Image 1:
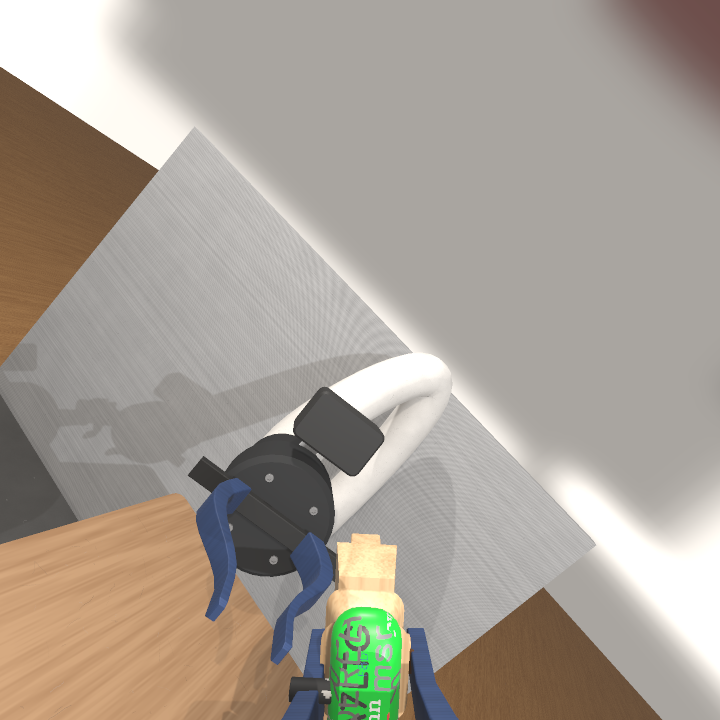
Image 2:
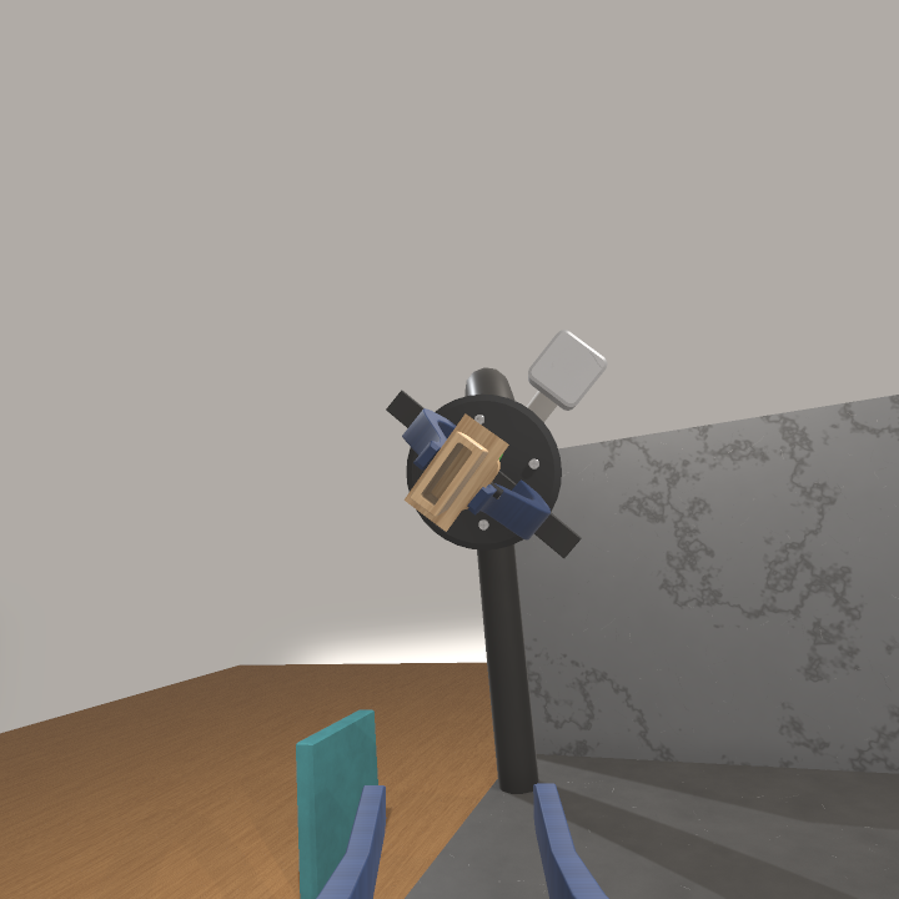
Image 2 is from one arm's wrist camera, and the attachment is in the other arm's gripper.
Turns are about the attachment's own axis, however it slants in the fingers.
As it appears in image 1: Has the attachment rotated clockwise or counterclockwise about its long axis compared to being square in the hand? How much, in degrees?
clockwise, 4°

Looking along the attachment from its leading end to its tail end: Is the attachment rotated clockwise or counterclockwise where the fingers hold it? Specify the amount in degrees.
counterclockwise, 4°

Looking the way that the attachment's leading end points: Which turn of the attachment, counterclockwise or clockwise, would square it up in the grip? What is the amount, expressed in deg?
counterclockwise, 4°
